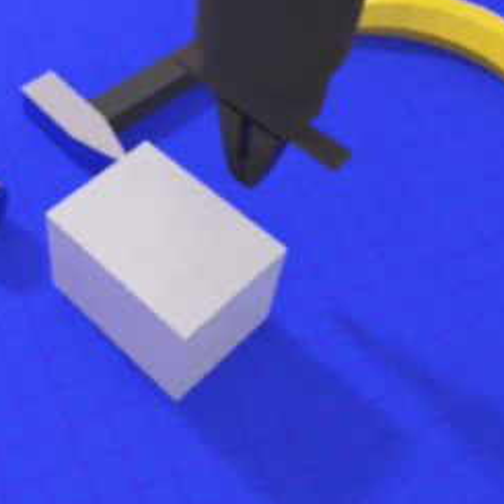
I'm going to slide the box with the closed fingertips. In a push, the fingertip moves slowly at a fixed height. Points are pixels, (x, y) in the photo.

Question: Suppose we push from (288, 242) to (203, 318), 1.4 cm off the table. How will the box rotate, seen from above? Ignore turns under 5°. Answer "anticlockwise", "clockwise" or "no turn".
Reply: clockwise
